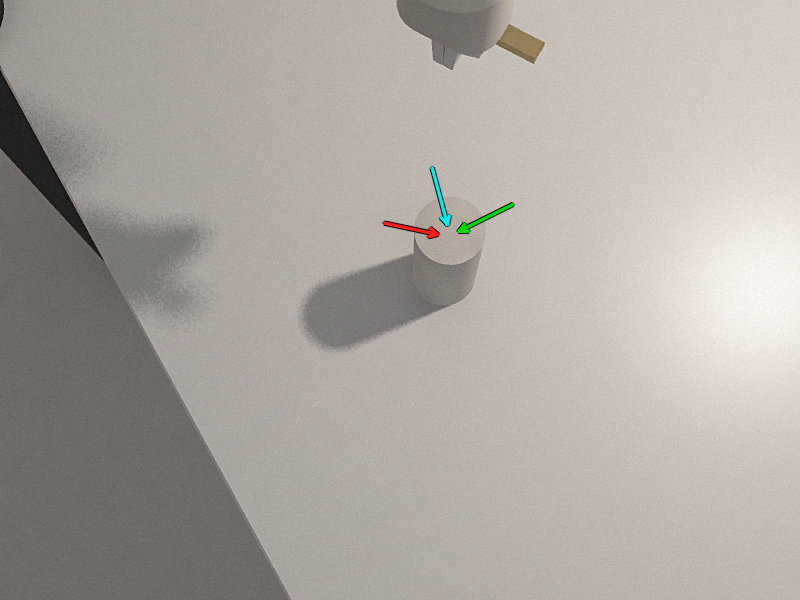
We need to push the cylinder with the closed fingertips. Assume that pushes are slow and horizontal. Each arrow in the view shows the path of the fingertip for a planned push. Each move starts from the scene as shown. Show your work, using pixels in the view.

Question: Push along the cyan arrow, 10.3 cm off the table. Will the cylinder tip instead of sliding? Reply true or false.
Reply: Center of mass: [446, 254]
Path: [432, 168] to [447, 224]
The push is 10.3 cm up, and the edge of the base is 2.5 cm past the center of mass.
Tipping takes table friction over about 0.2, and most tables have more.
Answer: true

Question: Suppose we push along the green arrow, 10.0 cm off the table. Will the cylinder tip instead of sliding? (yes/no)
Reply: Center of mass: [446, 254]
Path: [512, 204] to [459, 231]
The push is 10.0 cm up, and the edge of the base is 2.5 cm past the center of mass.
Tipping takes table friction over about 0.2, and most tables have more.
Answer: yes
